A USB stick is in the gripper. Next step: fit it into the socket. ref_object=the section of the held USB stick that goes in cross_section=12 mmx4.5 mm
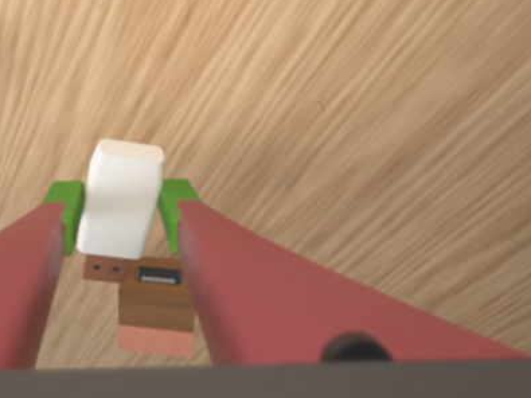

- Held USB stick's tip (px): [103, 276]
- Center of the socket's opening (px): [158, 275]
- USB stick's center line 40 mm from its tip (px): [128, 162]
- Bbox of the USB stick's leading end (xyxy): [81, 267, 123, 284]
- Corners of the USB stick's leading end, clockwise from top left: [83, 267], [123, 272], [123, 284], [81, 279]
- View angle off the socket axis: 43 degrees
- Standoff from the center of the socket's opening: 1 mm
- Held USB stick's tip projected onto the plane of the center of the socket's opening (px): [103, 279]

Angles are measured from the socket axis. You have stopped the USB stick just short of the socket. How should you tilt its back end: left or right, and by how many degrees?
Left, 11°

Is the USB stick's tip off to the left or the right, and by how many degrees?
The left, 11°

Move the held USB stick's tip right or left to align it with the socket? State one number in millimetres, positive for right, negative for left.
16

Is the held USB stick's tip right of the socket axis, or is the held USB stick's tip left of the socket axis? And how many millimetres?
Left, 16 mm

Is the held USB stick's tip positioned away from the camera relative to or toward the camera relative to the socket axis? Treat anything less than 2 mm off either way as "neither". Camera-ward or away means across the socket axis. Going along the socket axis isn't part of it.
neither

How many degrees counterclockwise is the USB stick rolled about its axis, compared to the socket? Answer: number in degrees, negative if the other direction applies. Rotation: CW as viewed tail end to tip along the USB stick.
8

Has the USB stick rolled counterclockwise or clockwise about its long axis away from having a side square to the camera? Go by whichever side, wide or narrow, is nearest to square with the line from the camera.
Counterclockwise
